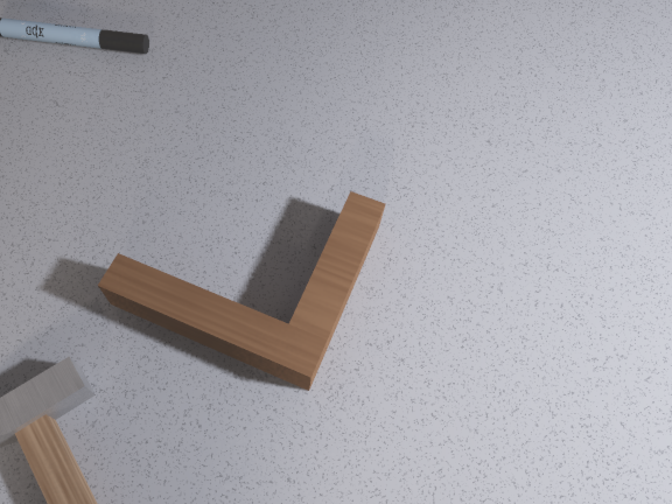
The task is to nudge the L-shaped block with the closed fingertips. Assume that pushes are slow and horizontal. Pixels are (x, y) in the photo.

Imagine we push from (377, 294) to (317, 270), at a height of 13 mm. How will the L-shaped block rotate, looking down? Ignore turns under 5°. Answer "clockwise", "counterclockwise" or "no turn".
counterclockwise
